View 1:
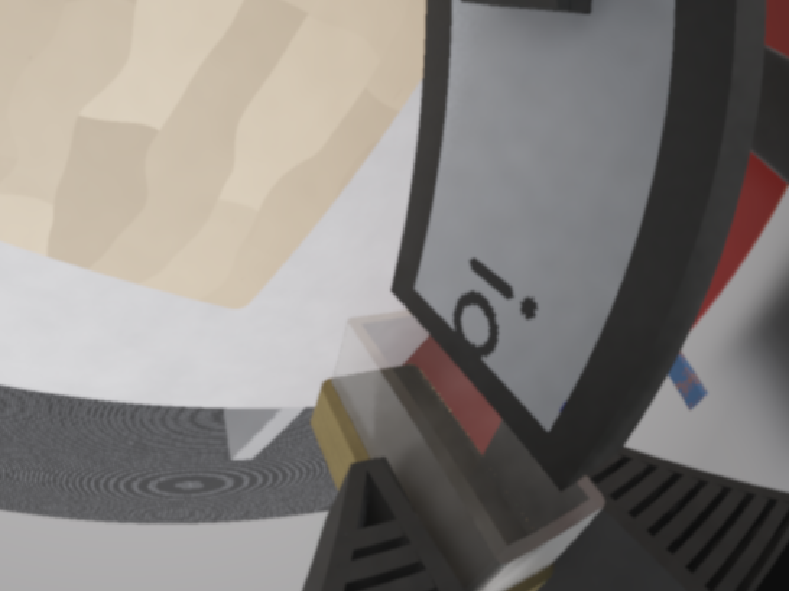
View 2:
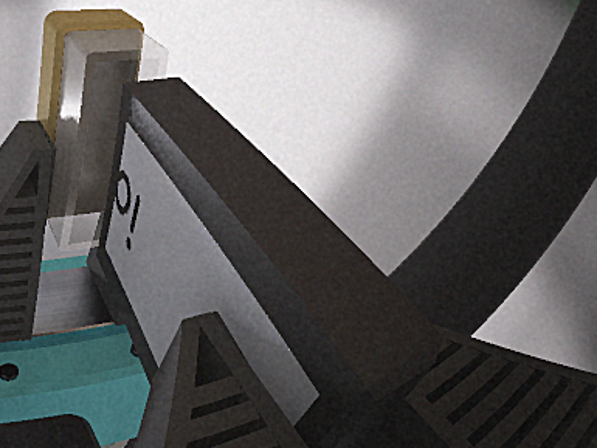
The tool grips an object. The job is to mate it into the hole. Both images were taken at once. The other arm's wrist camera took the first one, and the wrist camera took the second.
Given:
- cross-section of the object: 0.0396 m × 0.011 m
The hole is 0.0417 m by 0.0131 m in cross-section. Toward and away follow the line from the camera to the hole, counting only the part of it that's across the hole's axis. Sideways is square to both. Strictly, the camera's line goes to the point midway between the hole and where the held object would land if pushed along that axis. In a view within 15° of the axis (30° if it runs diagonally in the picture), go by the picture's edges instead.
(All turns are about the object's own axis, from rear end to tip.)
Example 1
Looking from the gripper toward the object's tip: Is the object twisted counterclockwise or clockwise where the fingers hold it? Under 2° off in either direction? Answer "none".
counterclockwise

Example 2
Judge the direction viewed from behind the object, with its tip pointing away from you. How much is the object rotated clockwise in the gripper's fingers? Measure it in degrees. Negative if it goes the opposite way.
-3

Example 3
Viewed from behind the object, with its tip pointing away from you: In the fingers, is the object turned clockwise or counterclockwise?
counterclockwise
